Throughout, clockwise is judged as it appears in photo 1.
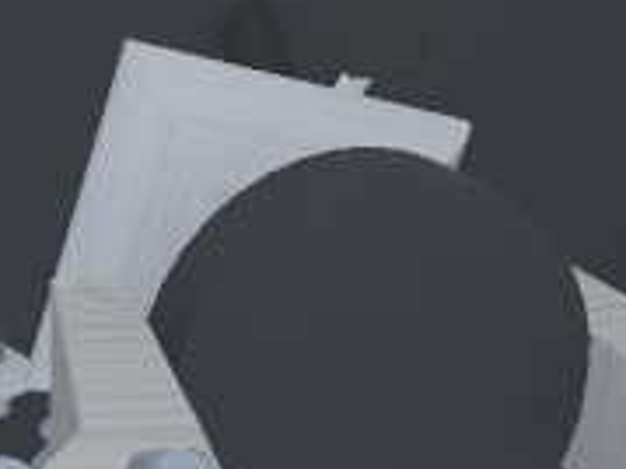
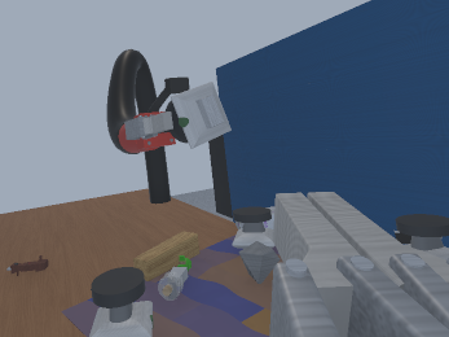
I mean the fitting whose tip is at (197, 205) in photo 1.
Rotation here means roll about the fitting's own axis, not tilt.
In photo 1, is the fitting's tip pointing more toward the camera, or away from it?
away

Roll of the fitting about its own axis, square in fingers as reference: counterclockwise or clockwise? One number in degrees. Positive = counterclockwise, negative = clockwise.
-15
